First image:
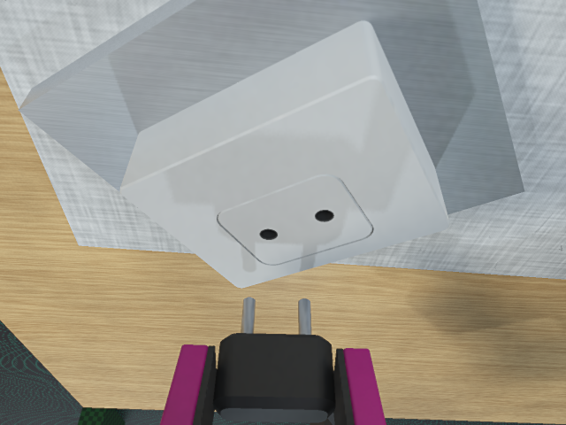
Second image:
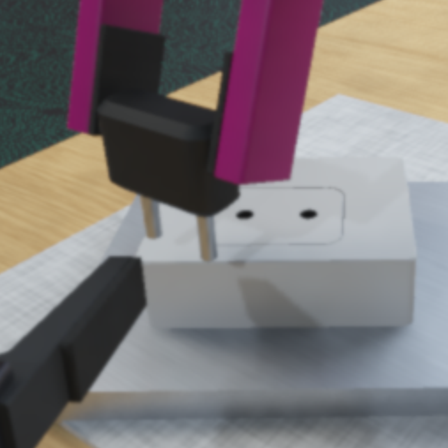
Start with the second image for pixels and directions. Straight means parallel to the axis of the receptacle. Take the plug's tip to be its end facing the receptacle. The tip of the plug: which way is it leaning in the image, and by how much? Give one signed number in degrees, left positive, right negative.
3°
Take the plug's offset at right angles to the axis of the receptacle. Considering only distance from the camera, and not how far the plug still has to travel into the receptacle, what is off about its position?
It is too close to the camera
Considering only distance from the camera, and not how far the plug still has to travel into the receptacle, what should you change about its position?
Move it farther from the camera
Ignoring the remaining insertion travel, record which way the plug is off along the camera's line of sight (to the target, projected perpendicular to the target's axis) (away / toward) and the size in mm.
Toward, 21 mm
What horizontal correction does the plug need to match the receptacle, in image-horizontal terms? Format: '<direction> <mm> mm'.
right 27 mm
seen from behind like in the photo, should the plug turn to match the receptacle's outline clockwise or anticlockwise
anticlockwise
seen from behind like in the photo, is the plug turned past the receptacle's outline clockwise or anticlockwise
clockwise
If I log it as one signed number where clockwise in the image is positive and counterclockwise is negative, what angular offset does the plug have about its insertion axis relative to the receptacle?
31°
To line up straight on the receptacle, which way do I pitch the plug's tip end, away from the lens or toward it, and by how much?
Away from the lens, 2°
